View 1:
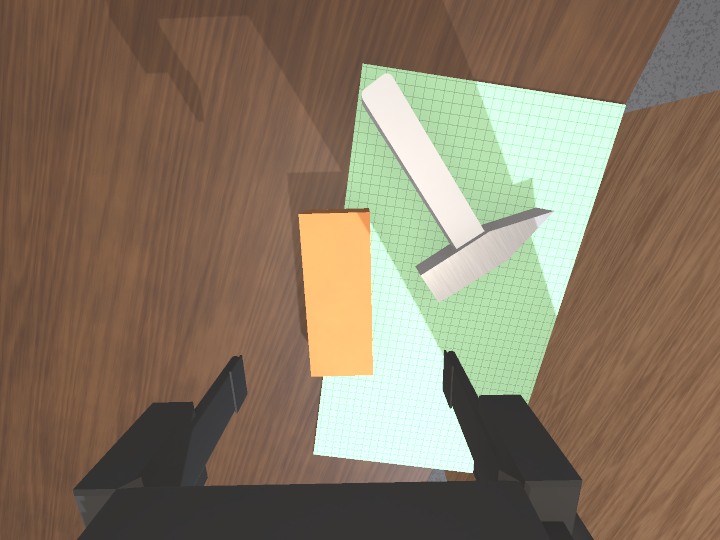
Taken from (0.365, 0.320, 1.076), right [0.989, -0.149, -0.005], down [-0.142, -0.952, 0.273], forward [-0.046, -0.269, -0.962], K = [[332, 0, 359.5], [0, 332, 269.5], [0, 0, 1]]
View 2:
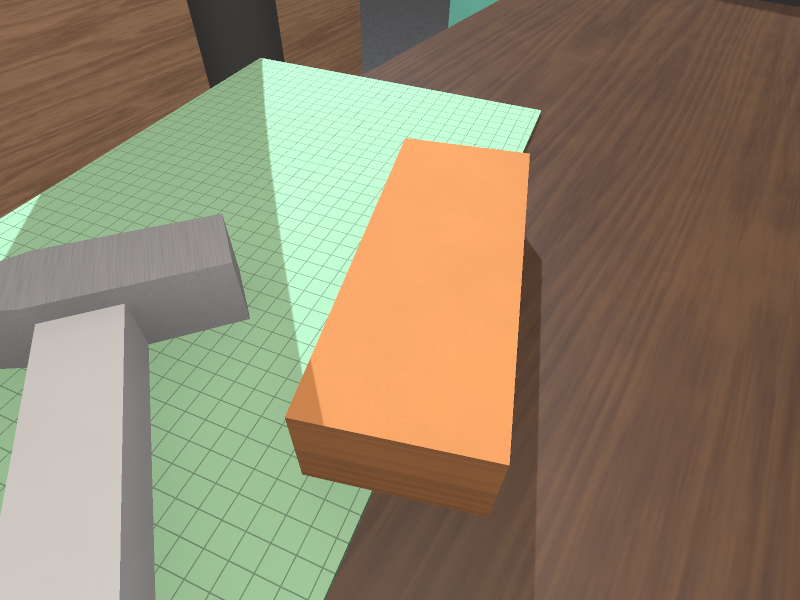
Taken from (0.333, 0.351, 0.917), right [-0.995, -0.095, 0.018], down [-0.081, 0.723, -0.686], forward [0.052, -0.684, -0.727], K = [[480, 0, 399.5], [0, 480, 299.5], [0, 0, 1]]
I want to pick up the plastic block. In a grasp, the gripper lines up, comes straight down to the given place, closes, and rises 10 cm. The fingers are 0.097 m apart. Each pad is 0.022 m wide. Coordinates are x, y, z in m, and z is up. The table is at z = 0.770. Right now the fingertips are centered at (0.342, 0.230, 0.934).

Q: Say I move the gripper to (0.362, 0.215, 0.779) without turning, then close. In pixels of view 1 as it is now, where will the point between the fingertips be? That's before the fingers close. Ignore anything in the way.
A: (375, 289)

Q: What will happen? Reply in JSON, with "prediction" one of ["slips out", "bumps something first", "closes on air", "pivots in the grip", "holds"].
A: {"prediction": "bumps something first"}

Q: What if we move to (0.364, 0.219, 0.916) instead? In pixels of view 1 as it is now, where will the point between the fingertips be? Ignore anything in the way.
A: (387, 365)

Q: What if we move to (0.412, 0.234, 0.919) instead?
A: (476, 331)

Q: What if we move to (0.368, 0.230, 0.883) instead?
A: (387, 321)

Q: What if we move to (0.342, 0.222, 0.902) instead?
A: (348, 352)
